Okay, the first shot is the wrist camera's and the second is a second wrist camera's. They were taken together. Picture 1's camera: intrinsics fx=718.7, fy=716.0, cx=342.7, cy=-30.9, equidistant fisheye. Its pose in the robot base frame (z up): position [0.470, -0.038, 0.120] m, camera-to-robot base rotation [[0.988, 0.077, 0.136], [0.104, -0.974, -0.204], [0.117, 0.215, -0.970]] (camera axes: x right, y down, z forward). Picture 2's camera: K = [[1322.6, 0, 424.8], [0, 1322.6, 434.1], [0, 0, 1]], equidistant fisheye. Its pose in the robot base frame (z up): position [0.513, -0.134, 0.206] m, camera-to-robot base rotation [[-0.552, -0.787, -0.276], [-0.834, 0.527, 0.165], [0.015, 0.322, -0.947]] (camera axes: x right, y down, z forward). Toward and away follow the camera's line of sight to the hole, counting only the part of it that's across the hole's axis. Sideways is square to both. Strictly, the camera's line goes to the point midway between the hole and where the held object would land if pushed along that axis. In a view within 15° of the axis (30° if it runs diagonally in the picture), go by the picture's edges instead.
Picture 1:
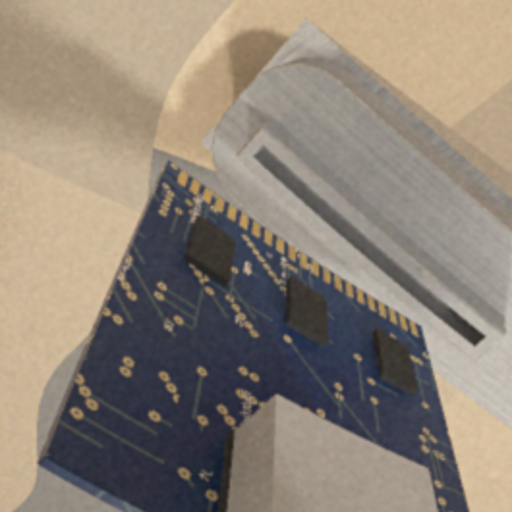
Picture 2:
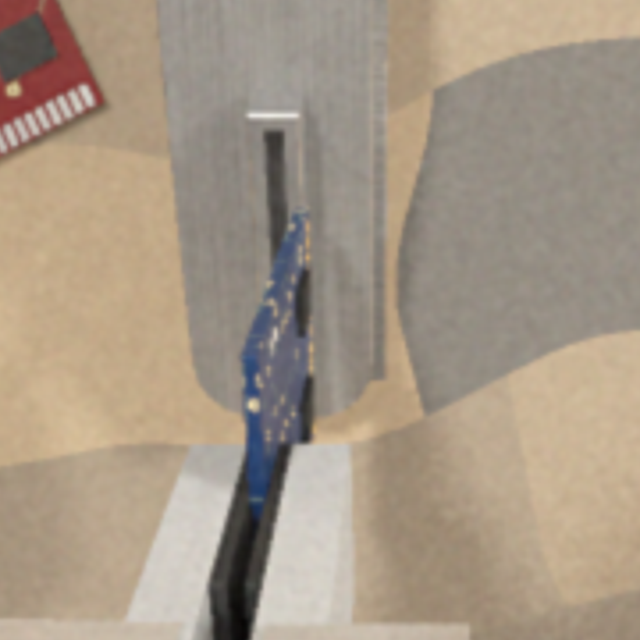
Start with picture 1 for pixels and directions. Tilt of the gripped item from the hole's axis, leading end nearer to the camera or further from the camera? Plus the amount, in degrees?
nearer, 3°

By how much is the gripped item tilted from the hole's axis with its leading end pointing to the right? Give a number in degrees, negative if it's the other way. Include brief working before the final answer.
Leading end at (297, 254)
20 mm back along its center line: (297, 341)
If it were straight, that would be at (255, 312)
The difference has a component of 51.4 px to the right
At about 8.76 px/mm, that's 51.4 / 8.76 = 5.9 mm
Its back end leans asin(5.9 / 20) = 17° that way, so its leading end points to the left
Answer: -17

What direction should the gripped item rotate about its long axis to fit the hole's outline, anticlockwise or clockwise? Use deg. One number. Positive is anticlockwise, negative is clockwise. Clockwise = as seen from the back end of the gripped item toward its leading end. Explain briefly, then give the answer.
Across its leading end, its midline runs from (167, 164) to (416, 327)
Matched to the hole, that would run from (169, 162) to (414, 329)
So it's rolled about 1° anticlockwise
Answer: -1

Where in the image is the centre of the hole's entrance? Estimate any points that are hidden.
(370, 250)

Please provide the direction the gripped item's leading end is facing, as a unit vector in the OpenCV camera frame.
[-0.05, -0.15, 0.99]

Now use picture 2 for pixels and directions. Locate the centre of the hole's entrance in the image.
(281, 277)

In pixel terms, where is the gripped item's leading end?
(306, 370)

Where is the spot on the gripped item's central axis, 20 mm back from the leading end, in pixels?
(293, 431)

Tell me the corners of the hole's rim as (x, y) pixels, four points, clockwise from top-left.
(263, 129), (283, 129), (297, 406), (279, 406)

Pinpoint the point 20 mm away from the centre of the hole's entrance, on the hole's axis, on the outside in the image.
(268, 369)

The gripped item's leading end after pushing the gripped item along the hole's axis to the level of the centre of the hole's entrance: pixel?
(311, 325)

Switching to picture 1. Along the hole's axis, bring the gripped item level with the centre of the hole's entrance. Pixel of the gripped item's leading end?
(314, 232)

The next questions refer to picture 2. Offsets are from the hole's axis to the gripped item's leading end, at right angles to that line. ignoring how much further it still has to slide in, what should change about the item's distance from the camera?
make it closer

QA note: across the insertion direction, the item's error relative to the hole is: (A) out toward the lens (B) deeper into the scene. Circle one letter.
B
